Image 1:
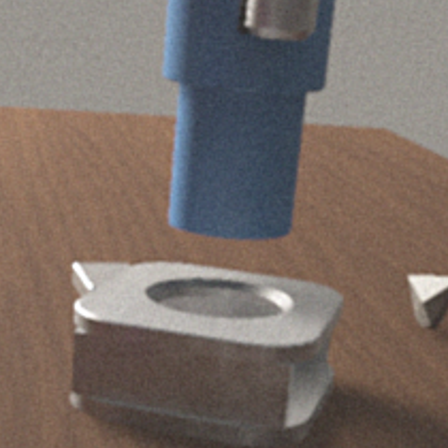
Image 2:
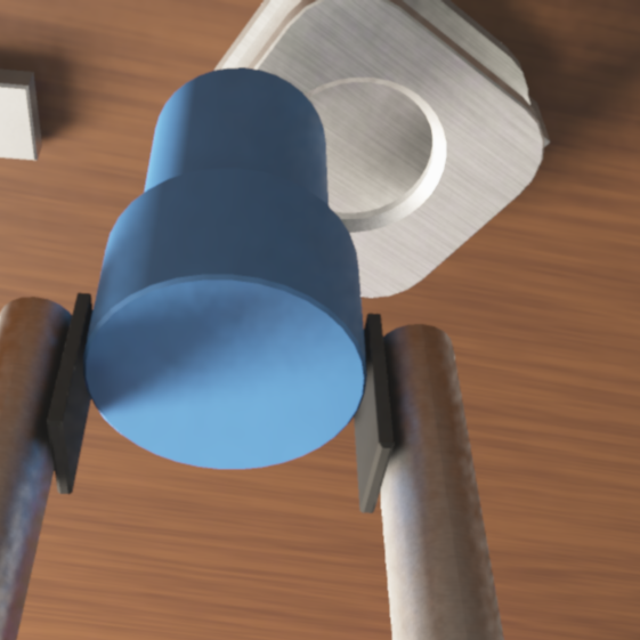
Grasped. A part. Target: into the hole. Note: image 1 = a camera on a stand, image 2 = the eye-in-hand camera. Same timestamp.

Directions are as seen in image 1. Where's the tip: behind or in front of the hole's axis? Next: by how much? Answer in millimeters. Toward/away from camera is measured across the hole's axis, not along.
25 mm behind

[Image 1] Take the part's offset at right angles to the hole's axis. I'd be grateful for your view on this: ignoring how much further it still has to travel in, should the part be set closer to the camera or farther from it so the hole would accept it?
closer

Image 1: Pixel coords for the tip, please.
(230, 225)

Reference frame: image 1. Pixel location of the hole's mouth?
(218, 297)

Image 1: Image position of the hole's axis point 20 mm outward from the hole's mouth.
(226, 214)

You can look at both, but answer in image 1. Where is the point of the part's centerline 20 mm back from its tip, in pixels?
(237, 146)

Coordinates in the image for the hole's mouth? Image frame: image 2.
(355, 160)

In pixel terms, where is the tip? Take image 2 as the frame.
(240, 148)

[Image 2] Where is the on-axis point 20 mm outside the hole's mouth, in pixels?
(360, 222)

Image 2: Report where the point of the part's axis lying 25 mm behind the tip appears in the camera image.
(234, 233)

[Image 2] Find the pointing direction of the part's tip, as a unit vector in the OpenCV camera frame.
[0.03, -0.76, 0.65]

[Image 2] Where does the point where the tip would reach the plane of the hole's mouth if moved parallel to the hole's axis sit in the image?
(242, 112)

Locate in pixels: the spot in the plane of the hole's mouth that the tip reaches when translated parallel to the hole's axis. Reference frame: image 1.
(225, 272)

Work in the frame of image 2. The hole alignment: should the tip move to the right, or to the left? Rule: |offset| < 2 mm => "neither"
Right

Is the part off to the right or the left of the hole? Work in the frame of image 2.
It's off to the left.
